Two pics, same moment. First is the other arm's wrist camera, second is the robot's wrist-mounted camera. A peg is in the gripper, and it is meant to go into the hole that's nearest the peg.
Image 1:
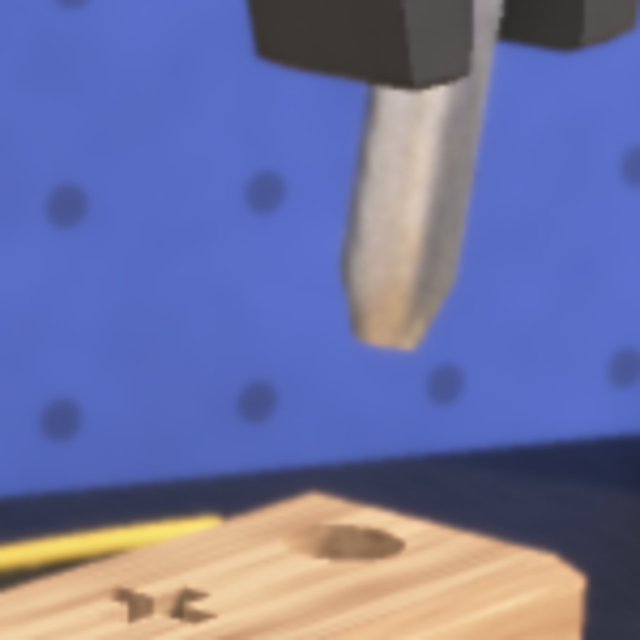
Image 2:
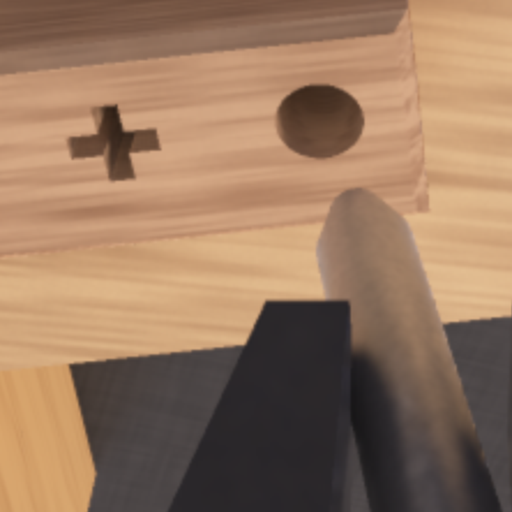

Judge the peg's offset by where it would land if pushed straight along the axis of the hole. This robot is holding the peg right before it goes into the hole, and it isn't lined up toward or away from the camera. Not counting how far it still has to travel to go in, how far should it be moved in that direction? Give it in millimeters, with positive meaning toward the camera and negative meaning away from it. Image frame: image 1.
+2.7 mm
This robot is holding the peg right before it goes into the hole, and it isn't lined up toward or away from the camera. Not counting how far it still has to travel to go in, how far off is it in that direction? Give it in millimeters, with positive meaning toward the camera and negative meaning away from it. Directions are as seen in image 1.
-2.7 mm
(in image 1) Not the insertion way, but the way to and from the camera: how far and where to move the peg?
2.7 mm closer to the camera
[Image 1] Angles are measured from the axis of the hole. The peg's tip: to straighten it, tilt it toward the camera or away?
Away, by 6.5°.
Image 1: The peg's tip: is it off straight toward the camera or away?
Toward, by 6.5°.
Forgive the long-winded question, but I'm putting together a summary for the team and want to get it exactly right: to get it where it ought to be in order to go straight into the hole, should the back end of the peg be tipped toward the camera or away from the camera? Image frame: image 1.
Toward
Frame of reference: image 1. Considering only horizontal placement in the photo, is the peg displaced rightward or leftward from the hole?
It's displaced rightward.
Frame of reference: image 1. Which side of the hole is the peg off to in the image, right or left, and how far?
Right, 2.4 mm
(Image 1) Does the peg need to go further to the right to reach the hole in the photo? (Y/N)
N
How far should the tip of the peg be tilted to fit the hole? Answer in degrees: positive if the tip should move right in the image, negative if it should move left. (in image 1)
+6.6°
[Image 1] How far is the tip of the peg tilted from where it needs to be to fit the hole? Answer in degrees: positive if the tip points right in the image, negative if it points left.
-6.6°
